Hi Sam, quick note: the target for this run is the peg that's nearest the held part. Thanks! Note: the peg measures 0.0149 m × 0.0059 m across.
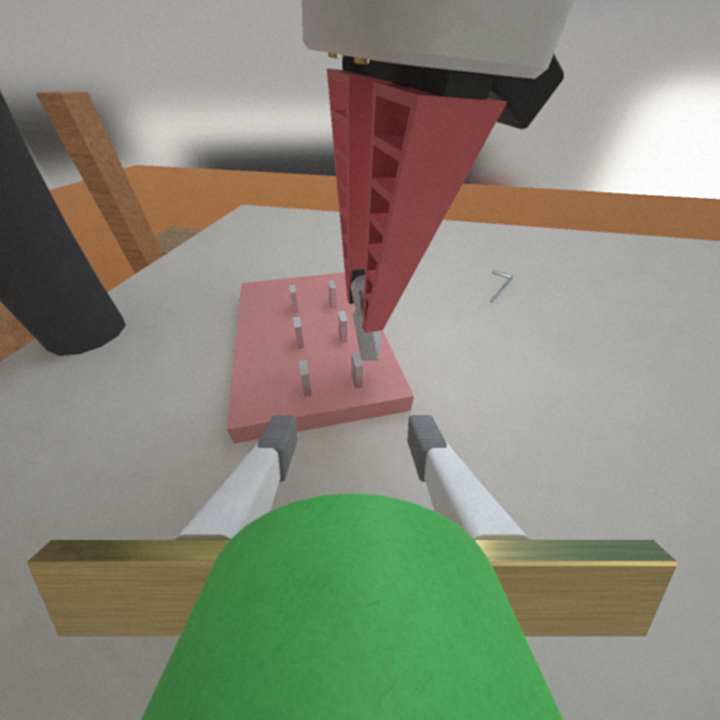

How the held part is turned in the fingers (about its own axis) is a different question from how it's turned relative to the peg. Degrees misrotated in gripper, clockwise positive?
+29°
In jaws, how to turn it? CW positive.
-29°
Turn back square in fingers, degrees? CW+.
-29°
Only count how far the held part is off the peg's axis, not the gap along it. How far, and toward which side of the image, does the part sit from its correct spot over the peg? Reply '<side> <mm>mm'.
right 11.2mm
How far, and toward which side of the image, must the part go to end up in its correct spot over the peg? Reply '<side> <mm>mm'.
left 11.2mm
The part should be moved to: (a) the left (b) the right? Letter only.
a
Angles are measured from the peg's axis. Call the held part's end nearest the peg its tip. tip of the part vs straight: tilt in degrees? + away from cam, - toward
-5°
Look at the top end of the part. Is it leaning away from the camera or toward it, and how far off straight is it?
Away from the camera, 5 degrees
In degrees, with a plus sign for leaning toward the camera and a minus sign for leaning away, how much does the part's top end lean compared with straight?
-5°
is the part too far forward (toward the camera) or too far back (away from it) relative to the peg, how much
too far back, 7.5 mm
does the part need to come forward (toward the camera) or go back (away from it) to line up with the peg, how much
forward, 7.5 mm
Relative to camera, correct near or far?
Near
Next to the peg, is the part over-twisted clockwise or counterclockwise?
clockwise
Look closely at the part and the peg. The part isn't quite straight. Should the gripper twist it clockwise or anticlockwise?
anticlockwise
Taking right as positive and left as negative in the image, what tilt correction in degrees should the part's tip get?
-10°
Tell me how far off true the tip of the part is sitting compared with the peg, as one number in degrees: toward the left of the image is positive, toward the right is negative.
-10°
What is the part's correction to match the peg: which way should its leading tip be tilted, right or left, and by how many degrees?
Left, 10 degrees
